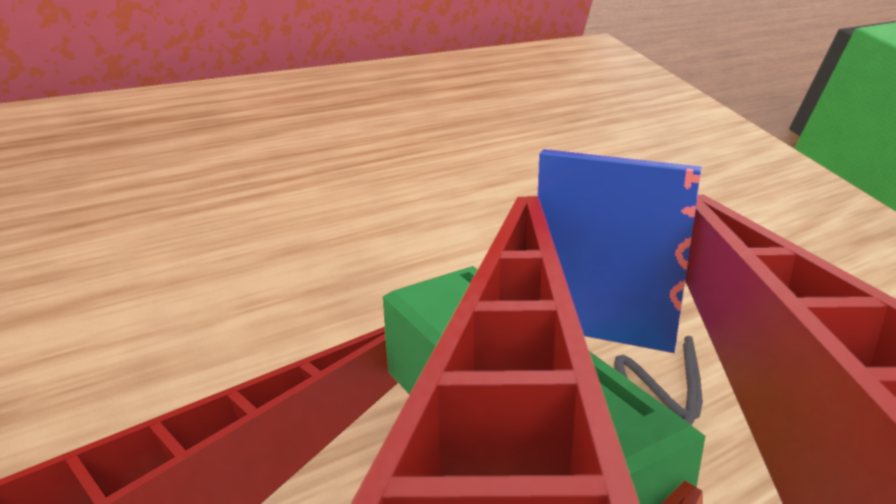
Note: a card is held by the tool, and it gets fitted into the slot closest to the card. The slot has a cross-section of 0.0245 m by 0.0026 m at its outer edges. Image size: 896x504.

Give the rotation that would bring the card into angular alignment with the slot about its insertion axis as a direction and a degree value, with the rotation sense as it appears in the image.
clockwise 37.2 deg

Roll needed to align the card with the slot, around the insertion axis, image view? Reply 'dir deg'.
cw 37.2

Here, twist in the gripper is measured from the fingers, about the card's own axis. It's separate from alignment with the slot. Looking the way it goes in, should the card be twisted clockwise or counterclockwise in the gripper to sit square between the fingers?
It should be twisted counterclockwise in the gripper.
